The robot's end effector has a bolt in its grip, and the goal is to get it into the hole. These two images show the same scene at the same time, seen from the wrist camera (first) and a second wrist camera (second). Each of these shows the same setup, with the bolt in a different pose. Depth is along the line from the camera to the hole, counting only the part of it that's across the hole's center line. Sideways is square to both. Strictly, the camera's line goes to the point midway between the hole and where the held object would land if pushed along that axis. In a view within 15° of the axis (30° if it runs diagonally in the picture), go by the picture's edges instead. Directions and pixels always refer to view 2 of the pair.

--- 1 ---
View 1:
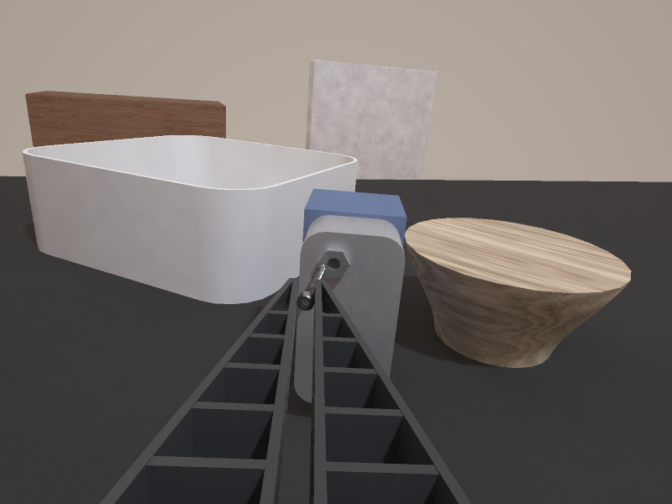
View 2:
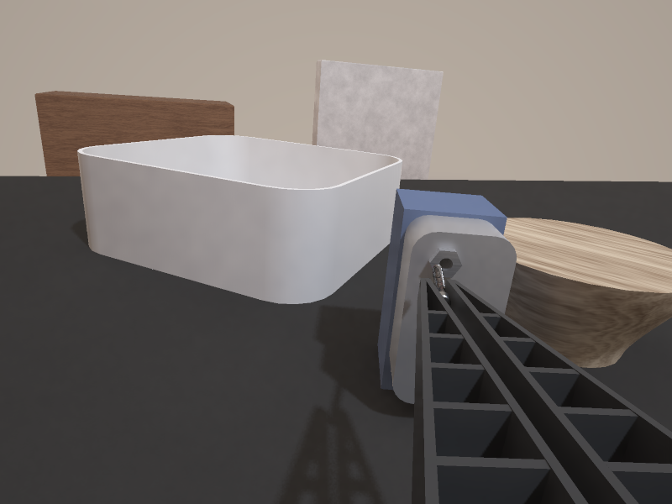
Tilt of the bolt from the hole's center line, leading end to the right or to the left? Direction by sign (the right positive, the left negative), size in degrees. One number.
6
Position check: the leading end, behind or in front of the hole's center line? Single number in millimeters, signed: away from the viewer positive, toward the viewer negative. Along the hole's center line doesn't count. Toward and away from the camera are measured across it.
-1.9
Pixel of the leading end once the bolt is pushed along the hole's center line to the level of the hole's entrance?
(434, 263)

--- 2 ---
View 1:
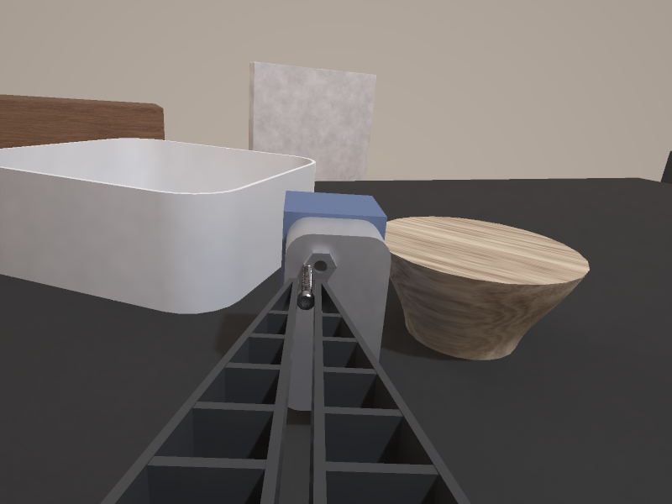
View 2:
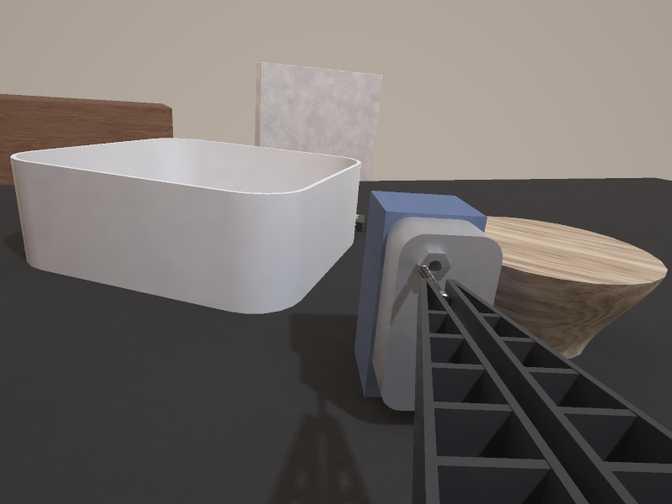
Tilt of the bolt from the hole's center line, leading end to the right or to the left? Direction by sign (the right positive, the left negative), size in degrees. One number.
3
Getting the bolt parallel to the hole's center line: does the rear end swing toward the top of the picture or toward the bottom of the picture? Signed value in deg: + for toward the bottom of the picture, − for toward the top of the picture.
0
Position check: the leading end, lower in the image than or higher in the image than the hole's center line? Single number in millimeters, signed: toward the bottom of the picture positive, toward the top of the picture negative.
0.3
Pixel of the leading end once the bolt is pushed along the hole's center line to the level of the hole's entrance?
(422, 268)
